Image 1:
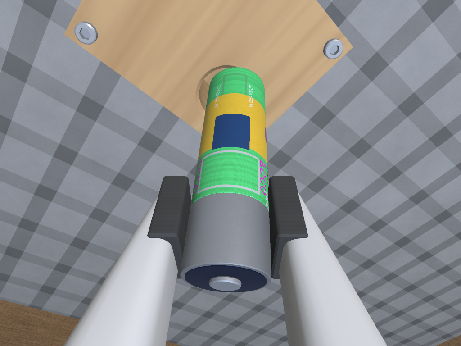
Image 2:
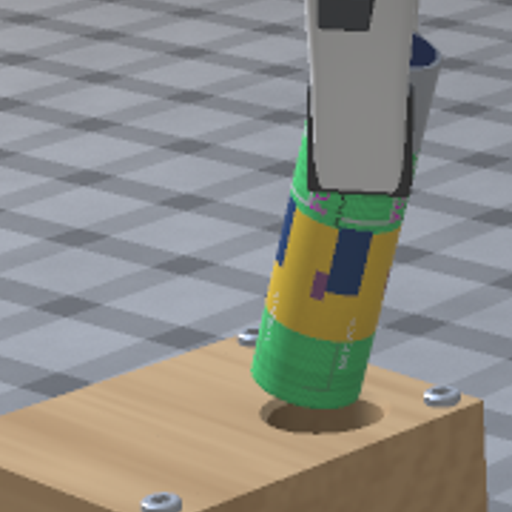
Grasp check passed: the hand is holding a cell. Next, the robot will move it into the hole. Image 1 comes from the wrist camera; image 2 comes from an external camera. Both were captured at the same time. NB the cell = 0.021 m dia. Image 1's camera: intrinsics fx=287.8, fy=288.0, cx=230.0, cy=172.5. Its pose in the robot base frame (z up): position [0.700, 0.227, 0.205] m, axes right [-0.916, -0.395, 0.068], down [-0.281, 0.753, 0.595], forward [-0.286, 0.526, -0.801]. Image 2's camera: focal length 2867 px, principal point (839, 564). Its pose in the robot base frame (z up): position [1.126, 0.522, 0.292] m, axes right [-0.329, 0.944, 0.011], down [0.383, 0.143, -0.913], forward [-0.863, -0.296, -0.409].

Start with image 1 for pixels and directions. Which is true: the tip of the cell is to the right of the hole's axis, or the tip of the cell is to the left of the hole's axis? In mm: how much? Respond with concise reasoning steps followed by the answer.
Tip at (236, 91), hole at (226, 96)
Gap along the axis ≈ 4.4 mm
Pushed straight in, it lands at (235, 87)
Its miss has a component of 10.7 px to the right
Scale that way ≈ 2.55 px/mm
Offset = 10.7 / 2.55 = 4.2 mm
Answer: Right, 4.2 mm

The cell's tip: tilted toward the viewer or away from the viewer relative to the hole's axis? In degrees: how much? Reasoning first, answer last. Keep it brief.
Tip at (236, 91)
50 mm back along its center line: (229, 205)
If it were straight, that would be at (254, 168)
The difference has a component of 37.4 px away from the viewer
At about 3.0 px/mm, that's 37.4 / 3.0 = 12.5 mm
Its tail end leans asin(12.5 / 50) = 14° that way, so its tip points toward the viewer
Answer: Toward, 14°

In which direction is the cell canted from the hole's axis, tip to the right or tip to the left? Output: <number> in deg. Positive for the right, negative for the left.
9

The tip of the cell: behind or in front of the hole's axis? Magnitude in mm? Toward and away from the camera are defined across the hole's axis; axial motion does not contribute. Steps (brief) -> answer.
Image 1: tip at (236, 91), hole at (226, 96)
Image 2: tip at (305, 382), hole at (325, 410)
Let g be the gap along the axis, d the offset away from image 1's camera, and s the offset to the right in image 1
s ≈ 4.2 mm
In image 1 it looks -1.4 mm out along the axis: 0.37 g + 0.93 d - 0.04 s = -1.4
In image 2 it looks 5.5 mm out along the axis: 0.93 g + 0.02 d + 0.35 s = 5.5
Solving: g = 4.4 mm, d = -3.1 mm
Answer: In front, 3.1 mm
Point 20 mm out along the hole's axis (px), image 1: (229, 119)
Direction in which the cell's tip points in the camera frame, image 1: [0.05, -0.79, 0.61]
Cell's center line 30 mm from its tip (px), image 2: (338, 241)
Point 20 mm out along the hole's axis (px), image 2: (318, 309)
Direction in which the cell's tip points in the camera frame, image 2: [-0.29, 0.83, 0.48]
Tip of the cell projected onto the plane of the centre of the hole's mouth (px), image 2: (307, 403)
